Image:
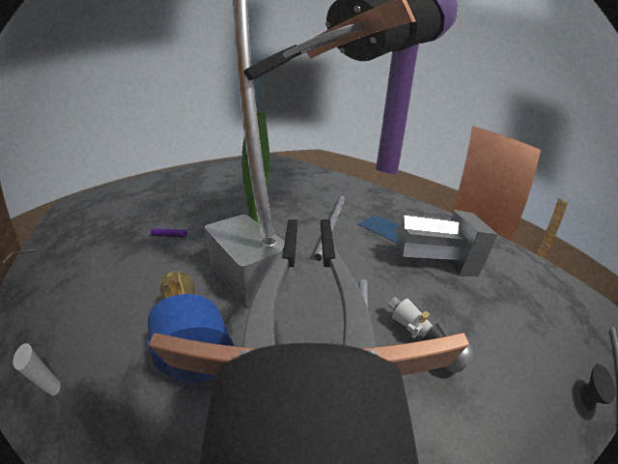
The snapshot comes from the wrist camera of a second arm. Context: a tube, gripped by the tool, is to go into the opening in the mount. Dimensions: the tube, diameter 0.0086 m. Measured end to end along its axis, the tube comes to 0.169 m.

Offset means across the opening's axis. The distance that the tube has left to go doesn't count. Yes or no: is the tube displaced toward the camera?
Yes
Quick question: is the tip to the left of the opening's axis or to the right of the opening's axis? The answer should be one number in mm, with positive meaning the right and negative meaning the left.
-1
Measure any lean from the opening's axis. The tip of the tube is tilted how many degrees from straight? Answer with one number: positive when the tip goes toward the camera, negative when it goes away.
+3°
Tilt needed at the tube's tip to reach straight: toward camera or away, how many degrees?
Away, 3°
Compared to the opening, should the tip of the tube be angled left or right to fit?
Left.
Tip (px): (267,234)
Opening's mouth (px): (268,240)
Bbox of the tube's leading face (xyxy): [261, 231, 273, 237]
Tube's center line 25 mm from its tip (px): (261,198)
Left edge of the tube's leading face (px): (261,235)
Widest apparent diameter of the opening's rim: 13 px
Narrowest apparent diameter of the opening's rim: 7 px
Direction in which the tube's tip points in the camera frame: [0.08, 0.89, 0.46]
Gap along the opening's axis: 8 mm
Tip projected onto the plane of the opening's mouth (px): (267,244)
